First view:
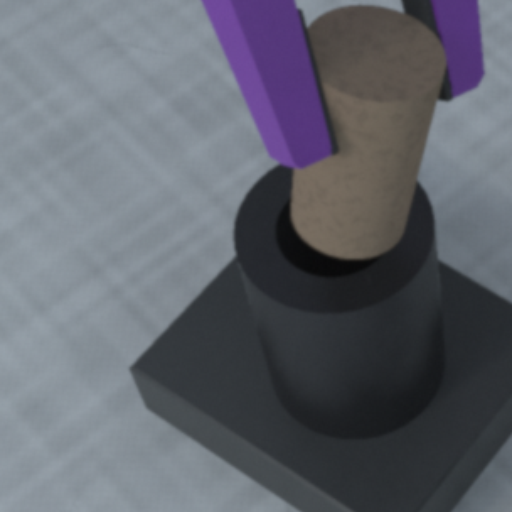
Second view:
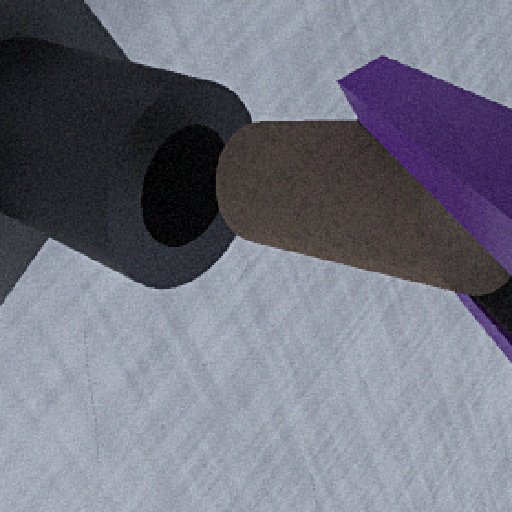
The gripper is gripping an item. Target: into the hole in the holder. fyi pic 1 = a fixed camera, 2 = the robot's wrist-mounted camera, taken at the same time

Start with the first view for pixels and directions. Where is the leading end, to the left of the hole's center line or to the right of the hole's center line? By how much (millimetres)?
right, 2.2 mm

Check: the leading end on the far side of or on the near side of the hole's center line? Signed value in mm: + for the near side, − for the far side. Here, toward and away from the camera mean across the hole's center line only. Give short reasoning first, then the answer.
The first view: leading end at [348, 216], hole at [334, 228]
The second view: leading end at [262, 181], hole at [186, 186]
Let g be the gap along the axis, d the offset away from the first view's camera, and s the offset to the right in the first view
s ≈ 2.2 mm
In the first view it looks 1.3 mm out along the axis: 0.58 g + 0.81 d - 0.01 s = 1.3
In the second view it looks 8.5 mm out along the axis: 0.78 g - 0.57 d - 0.27 s = 8.5
Solving: g = 8.4 mm, d = -4.4 mm
Answer: +4.4

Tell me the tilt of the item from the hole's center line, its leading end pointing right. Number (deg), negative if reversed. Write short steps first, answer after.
Leading end at [348, 216]
20 mm back along its center line: [365, 107]
If it were straight, that would be at [333, 123]
The difference has a component of 34.5 px right
At about 7.97 px/mm, that's 34.5 / 7.97 = 4.3 mm
Its rear end leans asin(4.3 / 20) = 12° that way, so its leading end points left
Answer: -12

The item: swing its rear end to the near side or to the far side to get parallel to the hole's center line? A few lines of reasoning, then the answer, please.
Leading end at [348, 216]
20 mm back along its center line: [365, 107]
If it were straight, that would be at [333, 123]
The difference has a component of 13.5 px to the far side
At about 6.24 px/mm, that's 13.5 / 6.24 = 2.2 mm
Its rear end leans asin(2.2 / 20) = 6° that way, so its leading end points to the near side
Answer: near side

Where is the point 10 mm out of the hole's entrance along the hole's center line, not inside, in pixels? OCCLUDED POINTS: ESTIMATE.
[327, 185]

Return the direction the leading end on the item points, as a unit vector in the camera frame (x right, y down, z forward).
[-0.20, 0.62, 0.76]

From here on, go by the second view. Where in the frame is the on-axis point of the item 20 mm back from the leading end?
[399, 197]

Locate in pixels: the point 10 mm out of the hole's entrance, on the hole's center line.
[247, 208]

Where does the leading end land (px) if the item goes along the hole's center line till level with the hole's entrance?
[210, 164]

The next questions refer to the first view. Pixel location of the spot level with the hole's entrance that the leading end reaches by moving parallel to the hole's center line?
[354, 250]

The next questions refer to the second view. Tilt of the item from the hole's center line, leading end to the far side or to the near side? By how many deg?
far side, 11°

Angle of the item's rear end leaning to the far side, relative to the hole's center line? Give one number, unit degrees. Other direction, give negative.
-11
